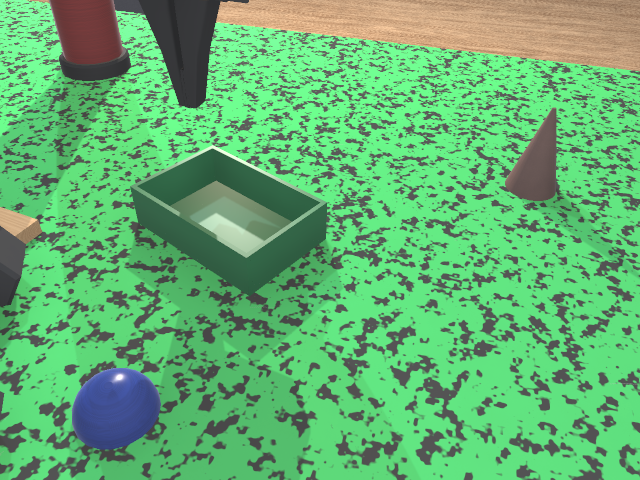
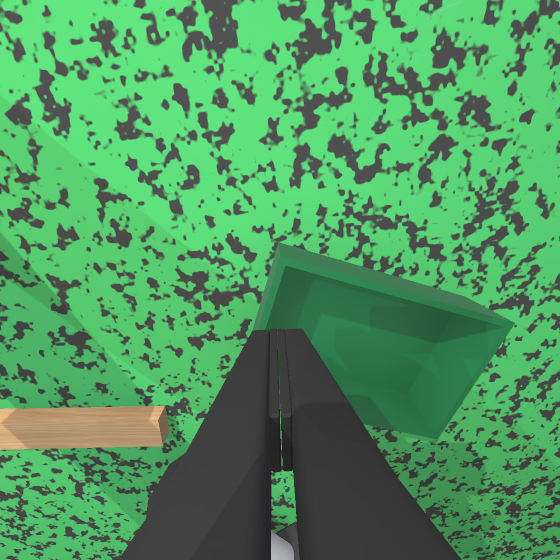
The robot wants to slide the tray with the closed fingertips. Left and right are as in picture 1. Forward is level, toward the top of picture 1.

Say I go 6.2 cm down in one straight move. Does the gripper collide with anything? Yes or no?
Yes
